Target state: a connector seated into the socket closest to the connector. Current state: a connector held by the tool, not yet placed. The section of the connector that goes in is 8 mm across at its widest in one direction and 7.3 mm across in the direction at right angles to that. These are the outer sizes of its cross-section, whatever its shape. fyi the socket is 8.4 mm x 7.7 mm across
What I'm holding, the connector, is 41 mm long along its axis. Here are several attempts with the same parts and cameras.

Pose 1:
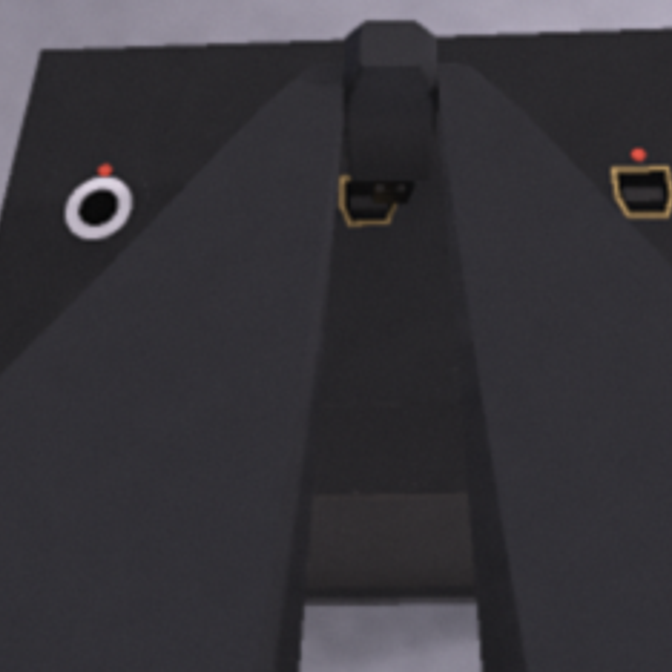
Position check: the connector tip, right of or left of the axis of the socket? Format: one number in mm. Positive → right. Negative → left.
4.0

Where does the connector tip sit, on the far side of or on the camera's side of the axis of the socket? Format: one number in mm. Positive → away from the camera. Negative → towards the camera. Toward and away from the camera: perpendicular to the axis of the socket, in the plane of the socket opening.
1.3
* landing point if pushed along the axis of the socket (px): (391, 189)

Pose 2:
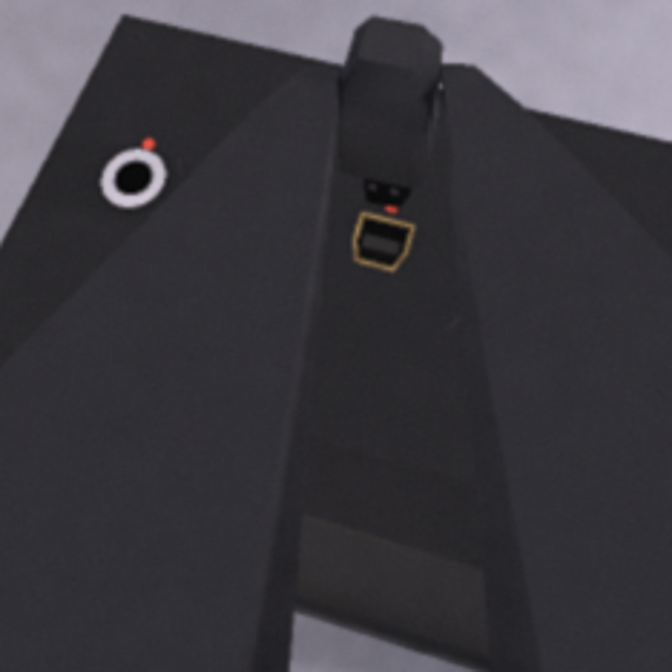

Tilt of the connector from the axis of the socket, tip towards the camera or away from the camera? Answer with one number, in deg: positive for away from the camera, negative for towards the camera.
-1.0

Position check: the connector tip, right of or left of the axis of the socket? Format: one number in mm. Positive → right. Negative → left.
1.1

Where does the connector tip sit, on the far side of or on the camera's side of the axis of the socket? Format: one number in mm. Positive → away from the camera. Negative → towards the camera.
4.7
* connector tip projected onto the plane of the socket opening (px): (387, 216)

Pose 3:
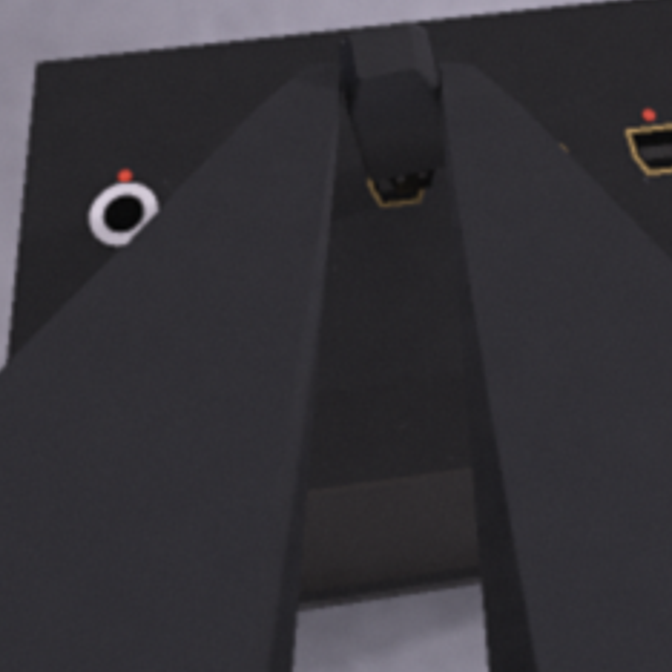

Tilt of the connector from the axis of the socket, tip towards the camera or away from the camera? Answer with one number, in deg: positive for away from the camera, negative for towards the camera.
5.3

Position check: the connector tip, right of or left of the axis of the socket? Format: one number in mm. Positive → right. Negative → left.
2.3

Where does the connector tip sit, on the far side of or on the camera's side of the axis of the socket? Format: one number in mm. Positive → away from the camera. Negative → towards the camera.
0.8
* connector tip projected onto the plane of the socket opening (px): (410, 177)

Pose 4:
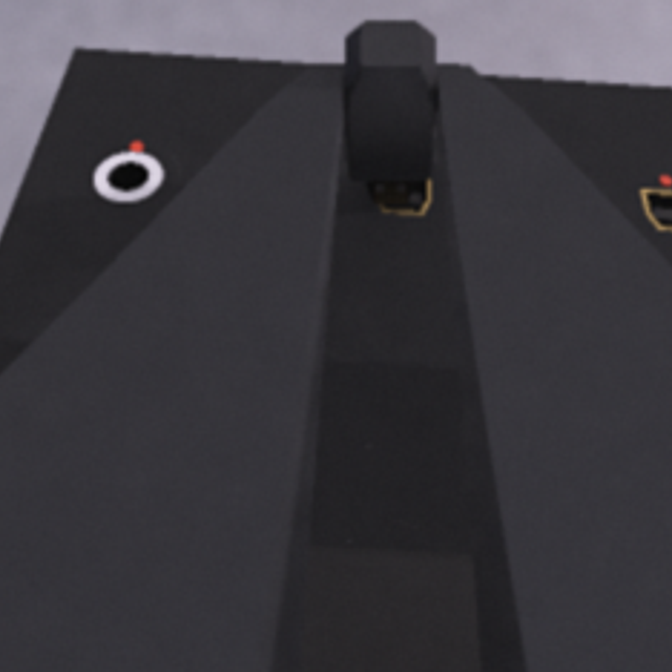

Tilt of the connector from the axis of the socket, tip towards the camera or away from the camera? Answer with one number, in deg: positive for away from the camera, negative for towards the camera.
17.5

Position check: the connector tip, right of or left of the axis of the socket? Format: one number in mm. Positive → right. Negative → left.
-2.2

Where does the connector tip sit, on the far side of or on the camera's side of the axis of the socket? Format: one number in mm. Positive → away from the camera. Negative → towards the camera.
0.5
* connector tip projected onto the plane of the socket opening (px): (389, 190)

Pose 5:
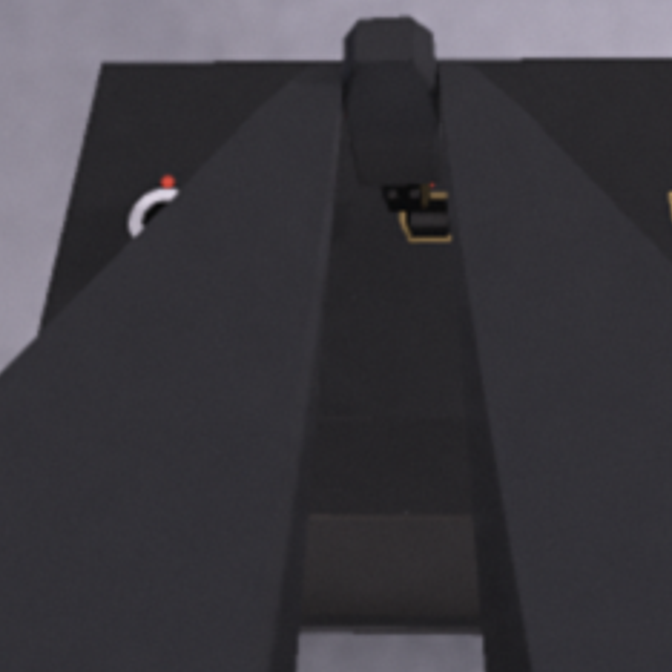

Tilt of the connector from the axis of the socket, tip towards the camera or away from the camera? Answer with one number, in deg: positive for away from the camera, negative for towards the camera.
-1.7

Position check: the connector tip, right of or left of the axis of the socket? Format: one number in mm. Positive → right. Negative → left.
-3.6

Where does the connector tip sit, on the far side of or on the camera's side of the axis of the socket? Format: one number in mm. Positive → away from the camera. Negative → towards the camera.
1.1
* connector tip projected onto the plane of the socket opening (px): (407, 212)

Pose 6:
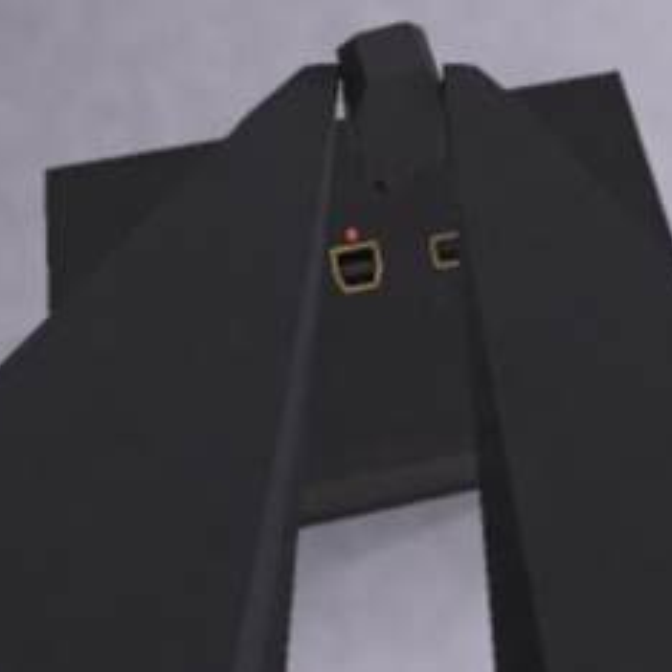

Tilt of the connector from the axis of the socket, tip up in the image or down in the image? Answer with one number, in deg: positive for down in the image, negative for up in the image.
4.8

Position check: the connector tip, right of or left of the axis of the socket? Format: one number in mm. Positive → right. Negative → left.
5.7

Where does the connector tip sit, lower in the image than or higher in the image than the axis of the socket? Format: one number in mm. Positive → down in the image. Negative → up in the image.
-1.4
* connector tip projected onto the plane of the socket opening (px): (385, 260)

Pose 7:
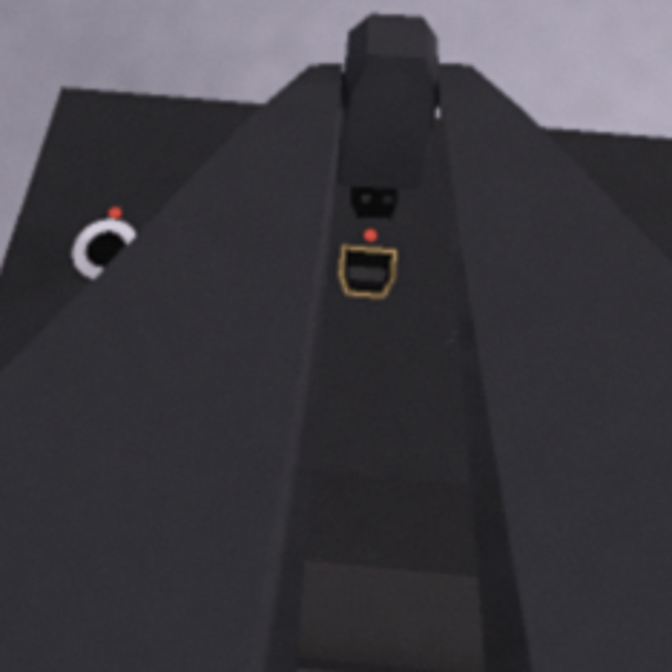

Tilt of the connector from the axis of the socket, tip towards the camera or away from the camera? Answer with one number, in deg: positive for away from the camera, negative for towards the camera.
-3.5

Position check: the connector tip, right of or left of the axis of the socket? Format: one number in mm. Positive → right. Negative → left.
0.5

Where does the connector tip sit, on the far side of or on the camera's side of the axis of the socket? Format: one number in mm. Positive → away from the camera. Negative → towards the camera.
3.6
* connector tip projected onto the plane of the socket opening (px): (371, 252)

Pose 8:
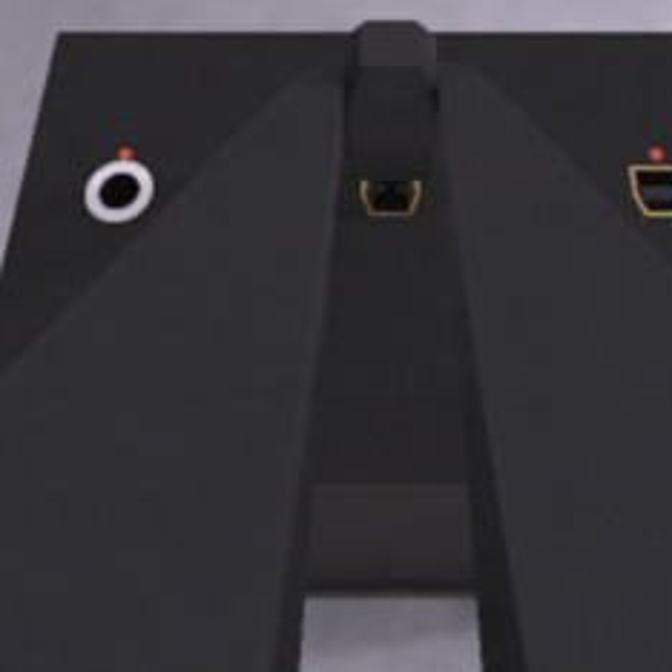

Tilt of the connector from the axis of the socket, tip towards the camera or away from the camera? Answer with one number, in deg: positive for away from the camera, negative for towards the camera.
0.0

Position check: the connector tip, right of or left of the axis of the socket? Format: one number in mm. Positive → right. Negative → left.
0.0

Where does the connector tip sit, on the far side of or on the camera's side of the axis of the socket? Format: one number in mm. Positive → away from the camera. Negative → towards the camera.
0.0
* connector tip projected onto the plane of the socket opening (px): (390, 191)
